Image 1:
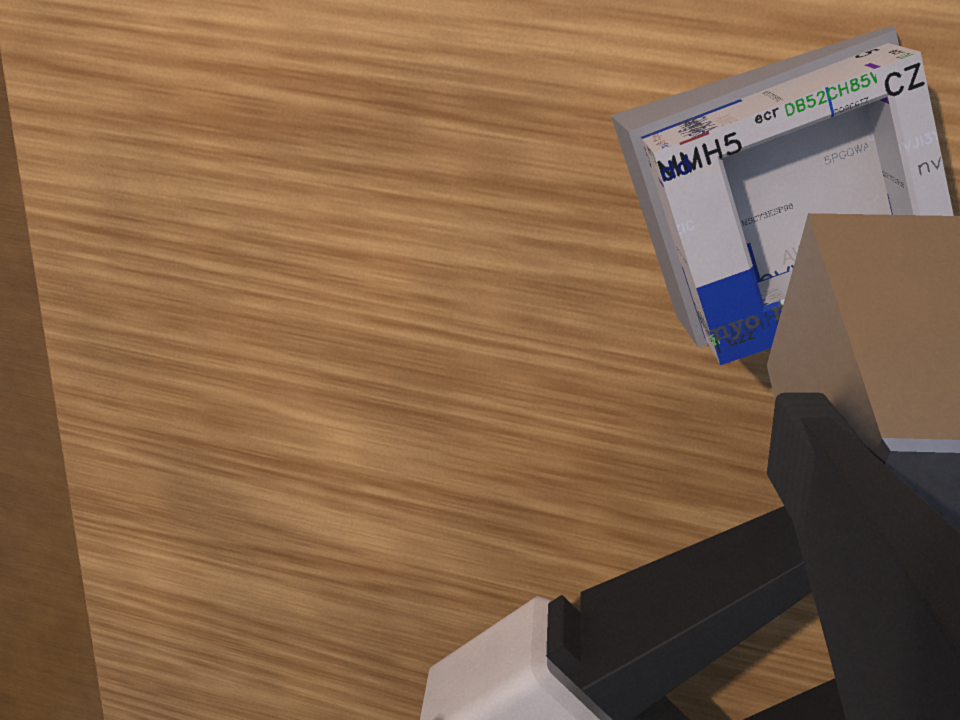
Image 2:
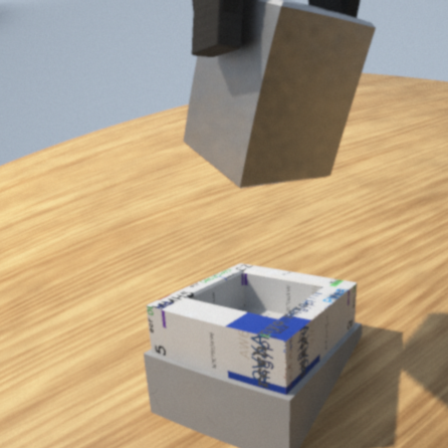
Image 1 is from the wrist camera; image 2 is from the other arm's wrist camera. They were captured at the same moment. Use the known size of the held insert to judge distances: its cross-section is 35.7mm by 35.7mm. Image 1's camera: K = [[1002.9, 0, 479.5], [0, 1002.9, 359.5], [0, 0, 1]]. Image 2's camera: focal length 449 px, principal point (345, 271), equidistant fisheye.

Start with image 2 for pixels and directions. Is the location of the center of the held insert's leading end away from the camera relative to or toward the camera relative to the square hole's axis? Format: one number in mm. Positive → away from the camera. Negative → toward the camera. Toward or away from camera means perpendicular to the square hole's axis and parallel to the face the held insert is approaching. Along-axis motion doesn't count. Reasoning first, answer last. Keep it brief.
Image 2: leading end at (255, 160), square hole at (257, 290)
Image 1: leading end at (884, 292), square hole at (824, 206)
Let g be the gap along the axis, d the offset away from image 2's camera, and s the offset to the right in image 2
s ≈ -1.0 mm
In image 2 it looks 42.3 mm out along the axis: 0.94 g + 0.33 d = 42.3
In image 1 it looks 5.3 mm across the axis (down is positive): -1.0 d + 0.02 s = 5.3
Solving: g = 46.9 mm, d = -5.3 mm
=> -5.3
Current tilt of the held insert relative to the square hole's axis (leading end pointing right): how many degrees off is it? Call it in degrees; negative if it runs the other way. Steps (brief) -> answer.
Leading end at (255, 160)
50 mm back along its center line: (291, 9)
If it were straight, that would be at (261, 12)
The difference has a component of 28.3 px right
At about 3.23 px/mm, that's 28.3 / 3.23 = 8.8 mm
Its tail end leans asin(8.8 / 50) = 10° that way, so its leading end points left
=> -10
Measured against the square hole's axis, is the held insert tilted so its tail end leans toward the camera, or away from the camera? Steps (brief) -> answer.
If it were straight, the held insert would be seen about 87° from end-on
It's seen about 69° from end-on
Its tail end leans 87 - 69 = 18° toward the camera, so its leading end points away from the camera
=> toward
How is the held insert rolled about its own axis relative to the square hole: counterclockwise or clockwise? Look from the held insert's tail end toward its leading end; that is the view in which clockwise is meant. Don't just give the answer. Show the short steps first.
Across its leading end, its midline runs from (211, 165) to (293, 157)
Matched to the square hole, that would run from (224, 172) to (281, 150)
So it's rolled about 21° clockwise
=> clockwise
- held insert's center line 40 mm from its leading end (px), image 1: (950, 463)
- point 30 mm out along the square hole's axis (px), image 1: (875, 245)
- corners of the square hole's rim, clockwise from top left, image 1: (722, 159), (889, 97), (923, 252), (765, 307)
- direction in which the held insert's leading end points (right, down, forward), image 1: [0.04, -0.70, 0.72]
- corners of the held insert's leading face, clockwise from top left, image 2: (187, 145), (266, 139), (324, 177), (240, 188)
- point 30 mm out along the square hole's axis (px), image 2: (257, 208)
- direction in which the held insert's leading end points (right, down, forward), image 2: [-0.28, 0.80, 0.53]
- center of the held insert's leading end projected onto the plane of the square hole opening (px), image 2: (255, 295)
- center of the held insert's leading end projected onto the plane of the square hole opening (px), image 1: (805, 222)
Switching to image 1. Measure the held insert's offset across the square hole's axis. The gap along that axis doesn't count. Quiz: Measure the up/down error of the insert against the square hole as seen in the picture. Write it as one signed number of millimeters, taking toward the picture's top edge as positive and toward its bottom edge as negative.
-3.7 mm
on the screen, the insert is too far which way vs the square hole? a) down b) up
a
